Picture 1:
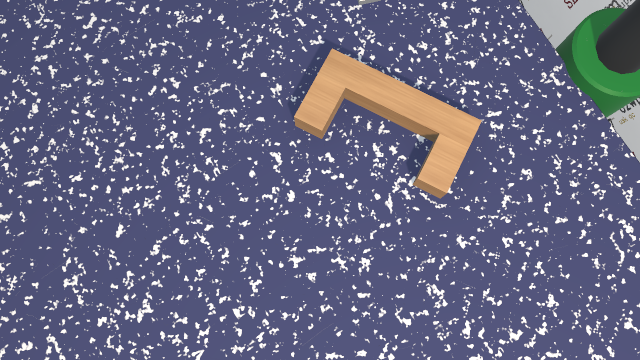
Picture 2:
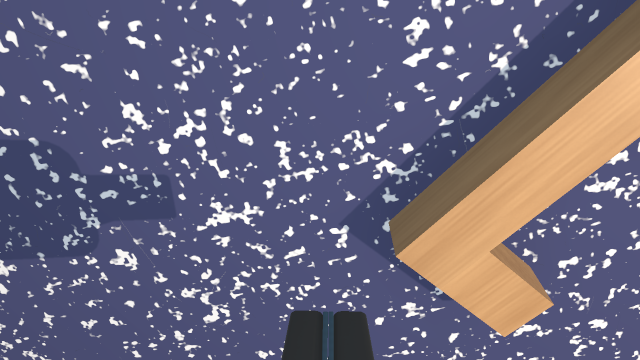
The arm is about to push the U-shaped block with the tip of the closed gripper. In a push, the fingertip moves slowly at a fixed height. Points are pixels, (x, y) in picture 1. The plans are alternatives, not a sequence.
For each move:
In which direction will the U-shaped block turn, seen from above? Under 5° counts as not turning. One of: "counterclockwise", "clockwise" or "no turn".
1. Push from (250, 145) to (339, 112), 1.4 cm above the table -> clockwise
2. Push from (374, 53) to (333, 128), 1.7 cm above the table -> counterclockwise
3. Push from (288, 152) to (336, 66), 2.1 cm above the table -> clockwise
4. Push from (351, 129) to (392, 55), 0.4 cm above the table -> clockwise
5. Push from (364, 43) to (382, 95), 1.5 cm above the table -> counterclockwise
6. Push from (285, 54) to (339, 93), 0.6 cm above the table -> no turn
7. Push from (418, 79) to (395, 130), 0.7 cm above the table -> clockwise
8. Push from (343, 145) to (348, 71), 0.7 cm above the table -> clockwise
